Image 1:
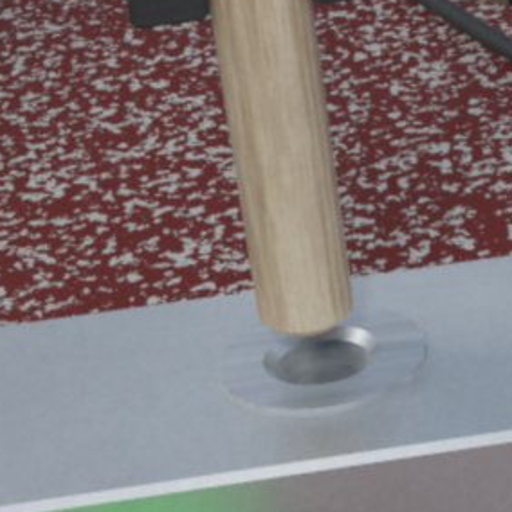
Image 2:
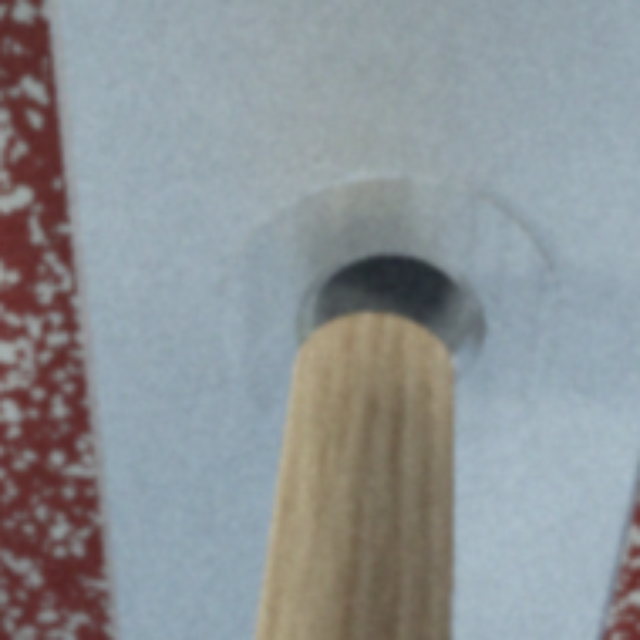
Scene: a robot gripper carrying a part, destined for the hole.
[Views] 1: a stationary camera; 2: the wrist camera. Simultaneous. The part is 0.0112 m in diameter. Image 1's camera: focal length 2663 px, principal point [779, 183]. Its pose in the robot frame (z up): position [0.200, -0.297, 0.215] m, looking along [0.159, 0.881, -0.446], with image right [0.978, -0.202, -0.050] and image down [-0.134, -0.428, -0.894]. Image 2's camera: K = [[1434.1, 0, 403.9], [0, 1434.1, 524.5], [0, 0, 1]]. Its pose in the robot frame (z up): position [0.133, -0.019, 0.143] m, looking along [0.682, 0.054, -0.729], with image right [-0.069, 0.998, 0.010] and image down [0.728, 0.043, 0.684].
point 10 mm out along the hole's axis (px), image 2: [391, 416]
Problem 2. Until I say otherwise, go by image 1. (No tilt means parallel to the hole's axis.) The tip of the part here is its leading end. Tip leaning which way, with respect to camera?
Away from the camera.
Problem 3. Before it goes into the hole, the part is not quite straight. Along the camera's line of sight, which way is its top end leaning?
Toward the camera
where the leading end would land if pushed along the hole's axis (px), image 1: [313, 360]
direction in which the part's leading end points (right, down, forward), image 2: [0.03, -0.68, 0.73]
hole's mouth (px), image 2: [390, 330]
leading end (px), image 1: [307, 318]
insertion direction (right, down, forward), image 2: [-0.01, -0.68, 0.73]
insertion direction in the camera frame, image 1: [0.05, 0.89, 0.45]
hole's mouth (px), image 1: [321, 354]
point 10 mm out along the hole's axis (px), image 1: [310, 281]
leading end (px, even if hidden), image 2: [375, 367]
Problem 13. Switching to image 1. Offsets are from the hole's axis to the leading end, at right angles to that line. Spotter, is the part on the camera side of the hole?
Yes
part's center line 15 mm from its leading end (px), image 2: [364, 513]
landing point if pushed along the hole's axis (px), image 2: [375, 319]
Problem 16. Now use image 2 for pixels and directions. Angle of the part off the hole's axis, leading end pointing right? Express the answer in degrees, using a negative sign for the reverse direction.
2.3
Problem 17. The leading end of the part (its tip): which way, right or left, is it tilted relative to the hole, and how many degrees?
Right, 2.3°
